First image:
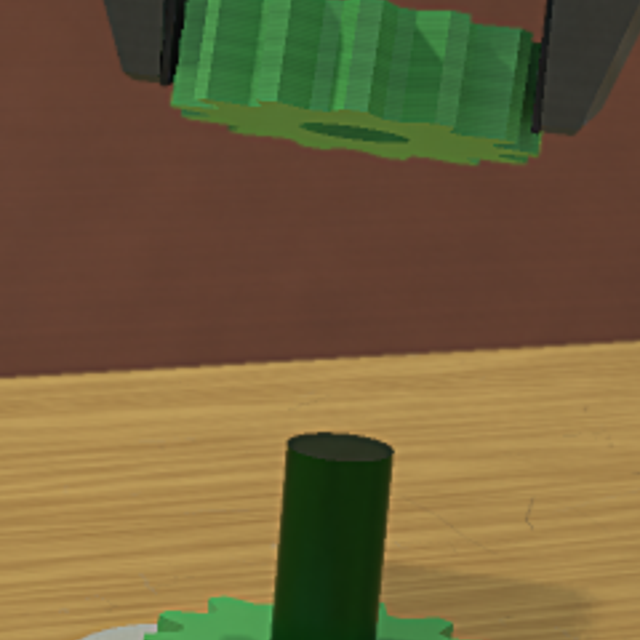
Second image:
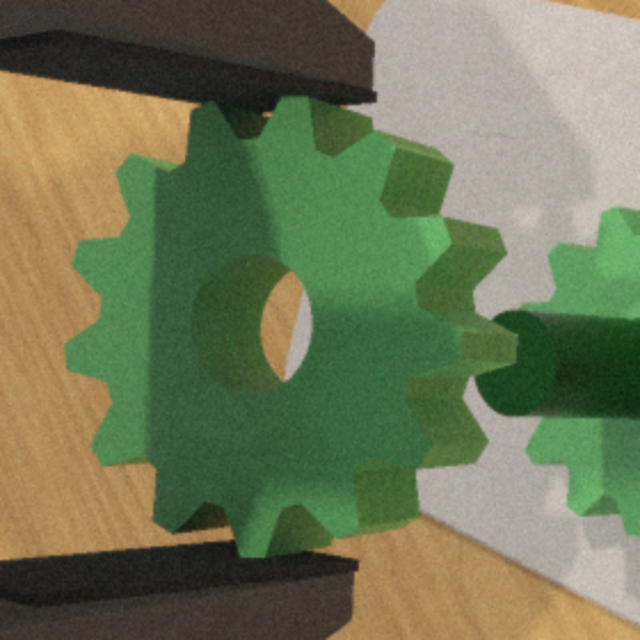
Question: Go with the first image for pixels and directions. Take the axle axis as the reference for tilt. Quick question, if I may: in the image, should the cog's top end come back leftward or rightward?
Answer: It should come back 3° leftward.
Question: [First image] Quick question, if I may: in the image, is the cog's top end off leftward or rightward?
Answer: It is off 3° rightward.
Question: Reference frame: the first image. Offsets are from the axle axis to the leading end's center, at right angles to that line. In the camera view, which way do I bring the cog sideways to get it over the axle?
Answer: To the right
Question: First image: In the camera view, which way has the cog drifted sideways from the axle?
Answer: To the left
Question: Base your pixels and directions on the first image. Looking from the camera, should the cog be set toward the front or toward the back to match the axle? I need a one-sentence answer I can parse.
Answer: It should be set toward the front.
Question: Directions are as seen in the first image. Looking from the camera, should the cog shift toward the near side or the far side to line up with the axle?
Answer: Near side
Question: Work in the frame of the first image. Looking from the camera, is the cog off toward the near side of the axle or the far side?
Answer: Far side
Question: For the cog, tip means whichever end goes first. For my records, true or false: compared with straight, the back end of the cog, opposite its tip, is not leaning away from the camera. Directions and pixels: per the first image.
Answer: False
